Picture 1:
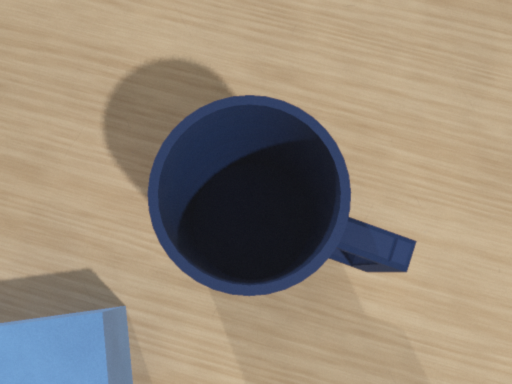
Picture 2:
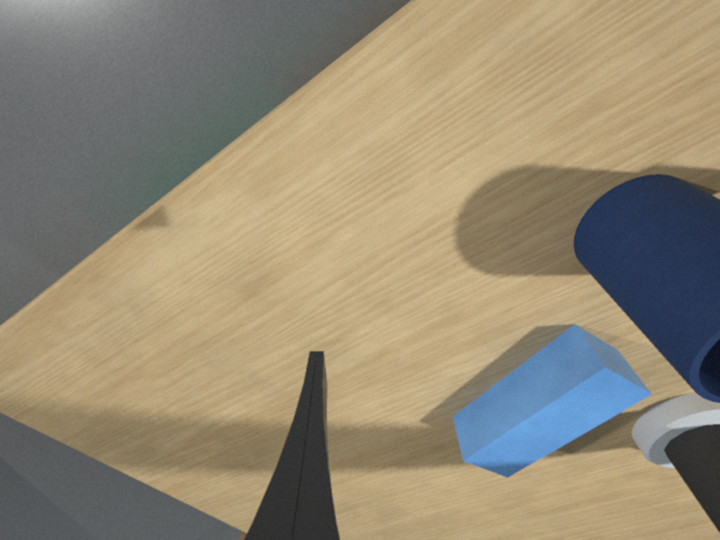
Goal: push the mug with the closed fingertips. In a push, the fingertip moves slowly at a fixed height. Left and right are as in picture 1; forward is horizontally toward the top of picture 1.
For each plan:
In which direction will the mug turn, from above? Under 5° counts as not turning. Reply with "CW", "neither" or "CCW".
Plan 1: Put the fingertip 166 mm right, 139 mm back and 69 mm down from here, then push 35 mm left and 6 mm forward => CCW
